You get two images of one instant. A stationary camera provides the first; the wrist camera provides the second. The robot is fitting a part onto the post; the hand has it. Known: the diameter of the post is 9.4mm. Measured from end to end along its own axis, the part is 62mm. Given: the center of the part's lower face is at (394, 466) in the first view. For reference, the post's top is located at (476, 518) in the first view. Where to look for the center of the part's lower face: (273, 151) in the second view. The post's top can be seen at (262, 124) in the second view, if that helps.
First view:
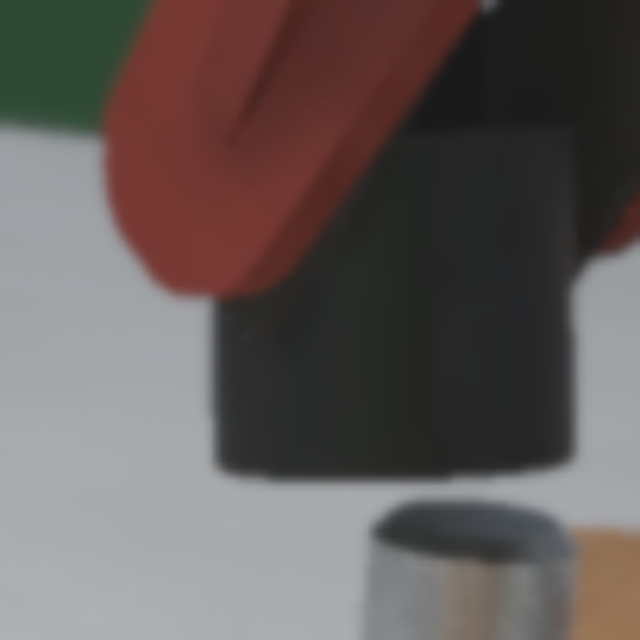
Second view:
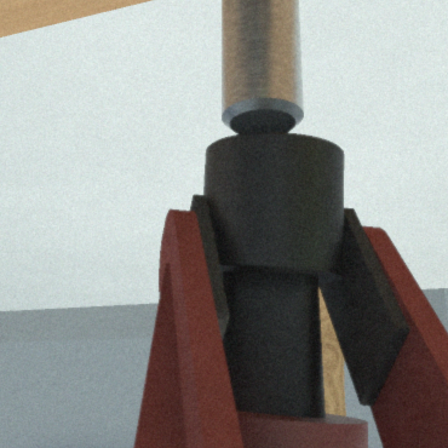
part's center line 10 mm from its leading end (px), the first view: (390, 236)
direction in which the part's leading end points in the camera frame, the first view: [0.03, 0.98, 0.22]
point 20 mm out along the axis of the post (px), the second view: (265, 294)
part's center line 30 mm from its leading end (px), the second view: (265, 415)
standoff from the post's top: 0.0019 m
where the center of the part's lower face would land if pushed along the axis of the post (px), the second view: (273, 137)
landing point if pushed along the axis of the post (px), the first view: (391, 507)
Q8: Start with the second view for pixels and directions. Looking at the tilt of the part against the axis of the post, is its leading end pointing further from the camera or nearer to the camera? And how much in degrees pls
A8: nearer, 8°
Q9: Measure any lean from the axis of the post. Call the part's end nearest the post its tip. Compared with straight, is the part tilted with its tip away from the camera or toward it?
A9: It's tilted with its tip toward the camera.
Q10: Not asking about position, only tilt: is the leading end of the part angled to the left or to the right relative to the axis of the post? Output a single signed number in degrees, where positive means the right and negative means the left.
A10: 3
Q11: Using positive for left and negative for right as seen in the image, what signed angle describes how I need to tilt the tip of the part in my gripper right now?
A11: 3°
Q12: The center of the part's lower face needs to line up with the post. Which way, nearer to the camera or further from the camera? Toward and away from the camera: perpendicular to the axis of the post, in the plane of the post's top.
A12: nearer
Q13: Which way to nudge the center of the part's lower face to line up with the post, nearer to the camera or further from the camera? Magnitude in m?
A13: nearer, 0.0036 m
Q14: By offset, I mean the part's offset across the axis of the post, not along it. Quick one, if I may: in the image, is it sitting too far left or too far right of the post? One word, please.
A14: right
